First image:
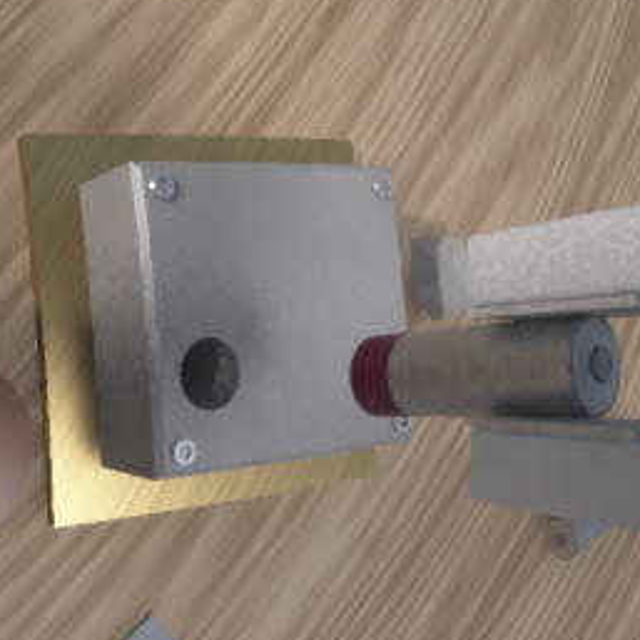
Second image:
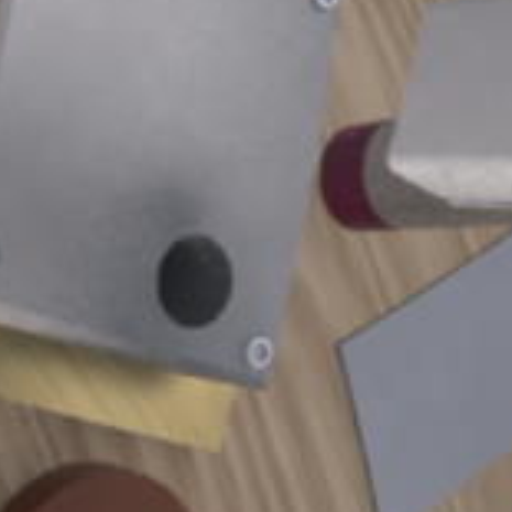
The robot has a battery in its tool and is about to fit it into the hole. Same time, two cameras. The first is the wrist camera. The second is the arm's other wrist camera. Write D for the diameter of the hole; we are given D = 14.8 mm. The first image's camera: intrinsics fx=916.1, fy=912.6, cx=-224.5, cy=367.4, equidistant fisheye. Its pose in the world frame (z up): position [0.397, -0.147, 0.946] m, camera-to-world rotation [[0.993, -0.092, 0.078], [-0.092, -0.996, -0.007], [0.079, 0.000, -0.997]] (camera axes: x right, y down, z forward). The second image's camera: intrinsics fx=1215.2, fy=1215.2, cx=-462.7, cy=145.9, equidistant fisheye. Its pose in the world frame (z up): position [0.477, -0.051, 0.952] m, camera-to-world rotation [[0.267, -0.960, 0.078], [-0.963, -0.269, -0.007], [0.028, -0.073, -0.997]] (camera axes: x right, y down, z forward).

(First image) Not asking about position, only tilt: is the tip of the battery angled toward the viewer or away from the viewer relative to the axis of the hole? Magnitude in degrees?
0 degrees

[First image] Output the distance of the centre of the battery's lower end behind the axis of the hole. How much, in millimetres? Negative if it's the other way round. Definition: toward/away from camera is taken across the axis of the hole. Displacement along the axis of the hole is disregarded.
15.4

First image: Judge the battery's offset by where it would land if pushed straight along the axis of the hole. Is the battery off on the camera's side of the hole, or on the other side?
the other side

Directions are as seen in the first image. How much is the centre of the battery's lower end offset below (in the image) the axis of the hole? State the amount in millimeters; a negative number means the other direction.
0.0

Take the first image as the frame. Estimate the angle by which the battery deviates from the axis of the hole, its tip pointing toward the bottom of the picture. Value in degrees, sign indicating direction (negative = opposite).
2

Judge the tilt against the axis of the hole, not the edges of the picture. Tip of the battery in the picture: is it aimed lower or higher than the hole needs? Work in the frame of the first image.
lower
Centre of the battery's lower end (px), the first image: (377, 376)
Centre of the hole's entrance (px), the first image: (210, 373)
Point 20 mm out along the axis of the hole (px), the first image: (265, 374)
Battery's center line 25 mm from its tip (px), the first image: (475, 371)
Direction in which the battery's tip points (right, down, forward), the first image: [-0.08, 0.04, 1.00]
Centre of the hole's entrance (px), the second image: (195, 281)
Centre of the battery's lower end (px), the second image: (356, 178)
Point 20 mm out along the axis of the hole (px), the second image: (266, 284)
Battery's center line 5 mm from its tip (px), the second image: (378, 176)
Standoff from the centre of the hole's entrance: 34.6 mm
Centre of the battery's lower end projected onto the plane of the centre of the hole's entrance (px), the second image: (223, 189)
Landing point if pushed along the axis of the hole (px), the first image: (270, 374)
